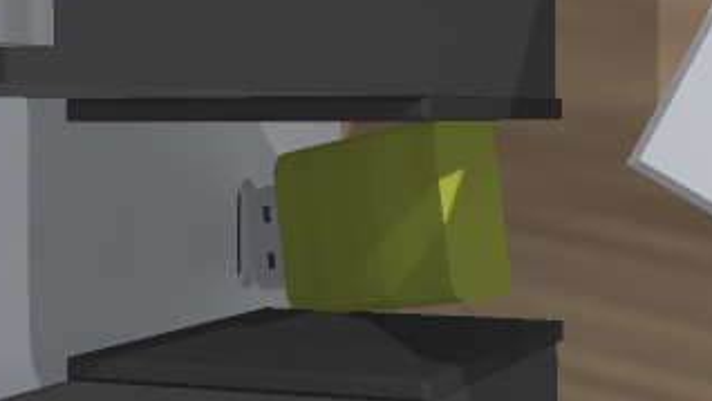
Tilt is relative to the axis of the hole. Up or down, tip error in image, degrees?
Down 5°
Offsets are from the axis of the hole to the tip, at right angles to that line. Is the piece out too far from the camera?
No
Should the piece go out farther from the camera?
Yes
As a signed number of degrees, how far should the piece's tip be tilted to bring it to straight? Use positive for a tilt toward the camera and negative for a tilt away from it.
+32°
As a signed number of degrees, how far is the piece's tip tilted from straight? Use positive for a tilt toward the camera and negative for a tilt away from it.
-32°
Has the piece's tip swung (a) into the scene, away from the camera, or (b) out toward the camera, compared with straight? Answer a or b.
a
